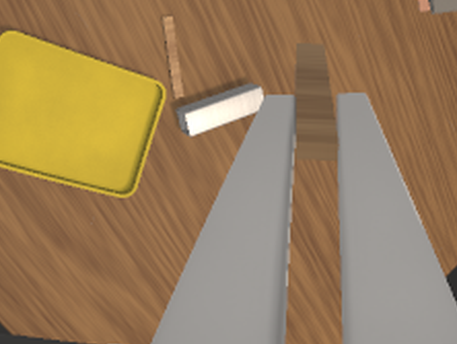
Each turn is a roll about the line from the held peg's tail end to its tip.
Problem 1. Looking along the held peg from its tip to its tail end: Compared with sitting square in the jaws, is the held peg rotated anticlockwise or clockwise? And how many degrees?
anticlockwise, 5°

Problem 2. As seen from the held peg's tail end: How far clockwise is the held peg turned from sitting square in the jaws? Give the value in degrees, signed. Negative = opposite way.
5
